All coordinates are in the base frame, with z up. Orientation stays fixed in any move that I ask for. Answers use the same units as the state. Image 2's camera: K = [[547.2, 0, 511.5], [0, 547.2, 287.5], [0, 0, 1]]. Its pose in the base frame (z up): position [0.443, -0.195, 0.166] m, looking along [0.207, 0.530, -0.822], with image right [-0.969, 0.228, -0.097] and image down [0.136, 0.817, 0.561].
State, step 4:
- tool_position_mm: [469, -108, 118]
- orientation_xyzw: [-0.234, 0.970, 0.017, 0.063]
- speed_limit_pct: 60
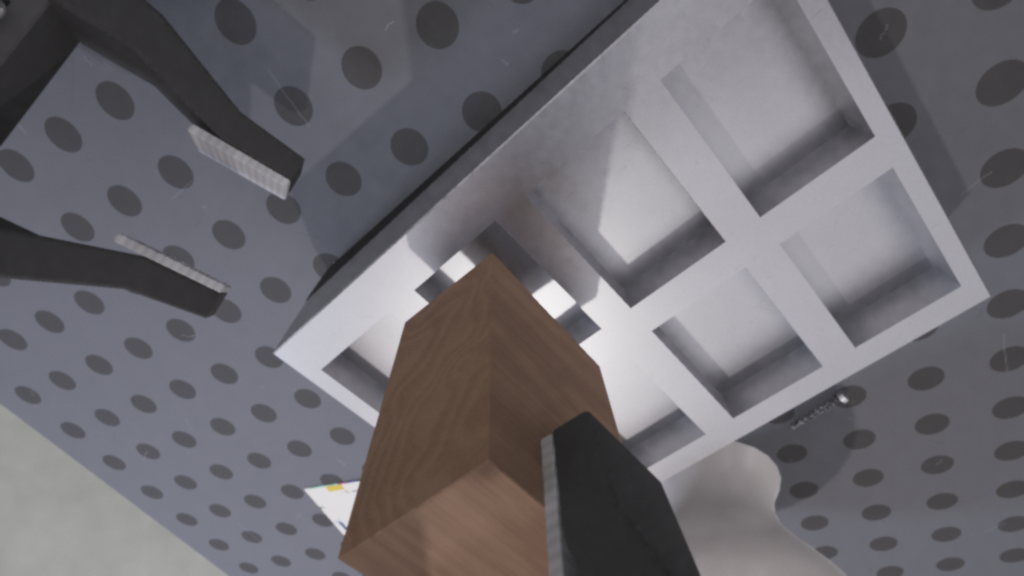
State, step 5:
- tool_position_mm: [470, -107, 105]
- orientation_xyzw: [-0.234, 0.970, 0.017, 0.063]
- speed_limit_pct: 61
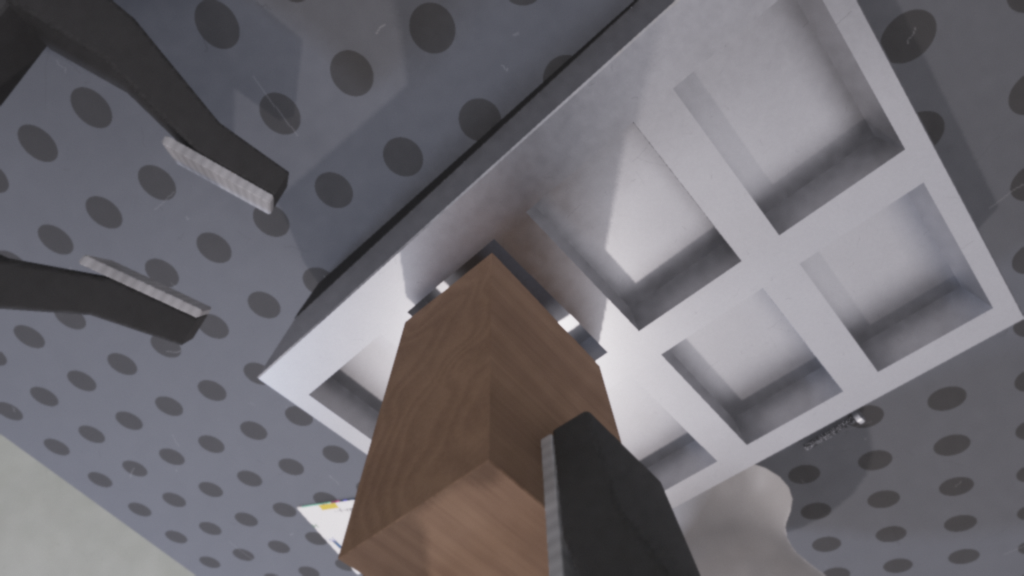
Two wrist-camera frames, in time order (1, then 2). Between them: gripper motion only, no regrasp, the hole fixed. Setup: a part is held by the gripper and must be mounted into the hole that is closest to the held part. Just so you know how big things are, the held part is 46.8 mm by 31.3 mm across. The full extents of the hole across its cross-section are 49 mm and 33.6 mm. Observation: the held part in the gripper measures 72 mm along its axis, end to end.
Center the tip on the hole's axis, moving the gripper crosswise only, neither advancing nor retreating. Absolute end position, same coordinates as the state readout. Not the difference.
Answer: [469, -107, 105]
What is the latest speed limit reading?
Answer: 61%
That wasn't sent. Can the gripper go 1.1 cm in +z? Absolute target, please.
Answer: [470, -107, 116]
